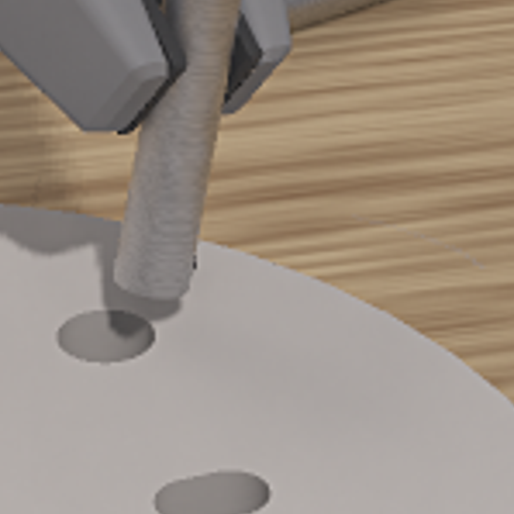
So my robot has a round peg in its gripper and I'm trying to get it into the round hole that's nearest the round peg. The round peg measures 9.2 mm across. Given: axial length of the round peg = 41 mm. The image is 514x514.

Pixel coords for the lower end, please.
(151,282)
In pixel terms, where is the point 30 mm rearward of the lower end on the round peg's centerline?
(193,50)
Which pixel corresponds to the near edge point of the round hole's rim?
(105,363)
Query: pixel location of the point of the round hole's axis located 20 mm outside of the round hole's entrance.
(104,191)
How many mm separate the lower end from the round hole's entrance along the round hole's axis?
4.9 mm
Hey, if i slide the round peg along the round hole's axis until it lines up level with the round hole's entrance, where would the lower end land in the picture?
(151,316)
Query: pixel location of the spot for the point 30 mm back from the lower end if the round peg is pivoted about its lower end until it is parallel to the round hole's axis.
(150,62)
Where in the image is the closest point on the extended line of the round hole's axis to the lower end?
(105,301)
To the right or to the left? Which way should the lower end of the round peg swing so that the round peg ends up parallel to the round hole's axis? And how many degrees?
Right, 10°
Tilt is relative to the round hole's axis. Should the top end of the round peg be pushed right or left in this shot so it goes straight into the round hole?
Left.
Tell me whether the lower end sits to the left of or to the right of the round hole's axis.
Right
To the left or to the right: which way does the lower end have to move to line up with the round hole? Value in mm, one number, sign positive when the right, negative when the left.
-5.5
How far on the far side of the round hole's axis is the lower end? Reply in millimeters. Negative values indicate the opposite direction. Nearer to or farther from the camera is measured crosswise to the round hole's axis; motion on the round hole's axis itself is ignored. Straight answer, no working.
4.3
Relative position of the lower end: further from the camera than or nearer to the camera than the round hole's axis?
Further
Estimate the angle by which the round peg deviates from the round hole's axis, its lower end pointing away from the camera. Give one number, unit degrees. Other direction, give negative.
-8
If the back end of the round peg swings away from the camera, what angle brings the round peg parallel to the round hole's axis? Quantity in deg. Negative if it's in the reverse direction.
-8
